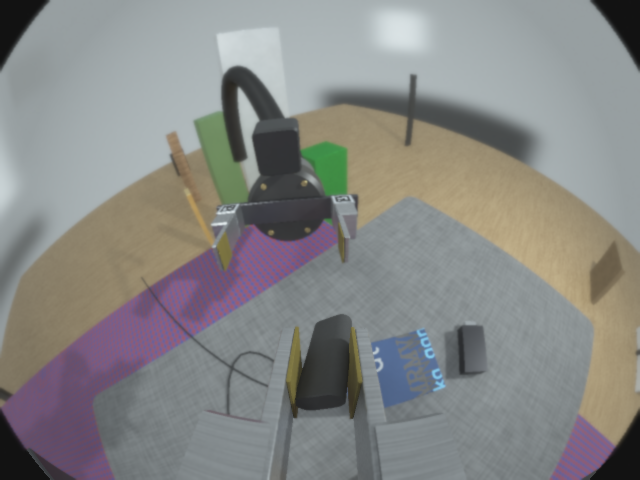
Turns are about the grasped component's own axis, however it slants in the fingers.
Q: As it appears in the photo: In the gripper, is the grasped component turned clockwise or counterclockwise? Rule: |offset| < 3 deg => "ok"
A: counterclockwise
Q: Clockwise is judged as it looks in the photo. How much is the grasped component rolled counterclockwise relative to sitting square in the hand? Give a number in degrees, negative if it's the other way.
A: 29.3
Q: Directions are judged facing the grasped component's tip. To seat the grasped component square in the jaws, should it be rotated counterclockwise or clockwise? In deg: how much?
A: counterclockwise, 29.3 deg
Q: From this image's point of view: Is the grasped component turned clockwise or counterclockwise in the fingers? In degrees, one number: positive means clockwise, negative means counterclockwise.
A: -29.3
